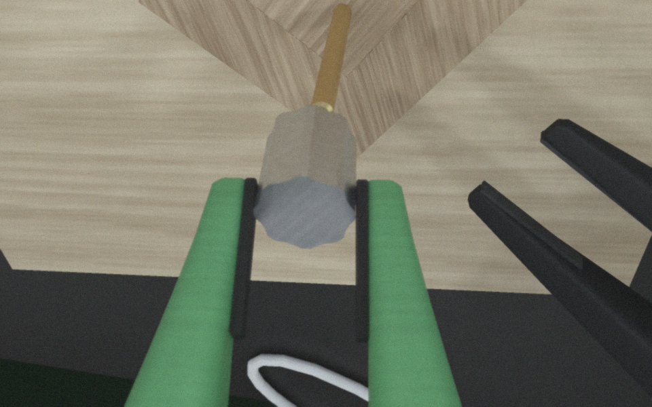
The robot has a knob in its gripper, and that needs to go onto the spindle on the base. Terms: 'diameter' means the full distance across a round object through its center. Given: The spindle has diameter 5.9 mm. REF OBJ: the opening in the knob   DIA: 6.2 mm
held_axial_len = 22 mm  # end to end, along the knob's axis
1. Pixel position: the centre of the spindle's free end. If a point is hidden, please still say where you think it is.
(321, 114)

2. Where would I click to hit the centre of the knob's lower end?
(312, 141)

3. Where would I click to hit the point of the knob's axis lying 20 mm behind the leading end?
(305, 206)

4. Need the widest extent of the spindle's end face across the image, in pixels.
17 px

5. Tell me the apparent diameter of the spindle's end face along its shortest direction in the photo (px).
15 px

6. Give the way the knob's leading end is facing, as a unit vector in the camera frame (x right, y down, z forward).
[0.05, -0.69, 0.72]

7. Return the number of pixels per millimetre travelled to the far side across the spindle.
3.5

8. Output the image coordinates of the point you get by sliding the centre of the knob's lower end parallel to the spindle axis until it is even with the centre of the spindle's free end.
(321, 98)

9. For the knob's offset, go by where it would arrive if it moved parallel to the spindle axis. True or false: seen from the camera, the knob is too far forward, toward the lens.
True

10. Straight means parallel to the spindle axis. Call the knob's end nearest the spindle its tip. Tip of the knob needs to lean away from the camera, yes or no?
Yes

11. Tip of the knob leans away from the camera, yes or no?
No

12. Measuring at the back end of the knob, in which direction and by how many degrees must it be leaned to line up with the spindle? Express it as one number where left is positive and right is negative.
+3.9°

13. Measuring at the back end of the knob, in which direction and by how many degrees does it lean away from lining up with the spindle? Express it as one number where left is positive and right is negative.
-3.9°

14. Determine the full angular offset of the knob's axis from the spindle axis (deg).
4.4 deg
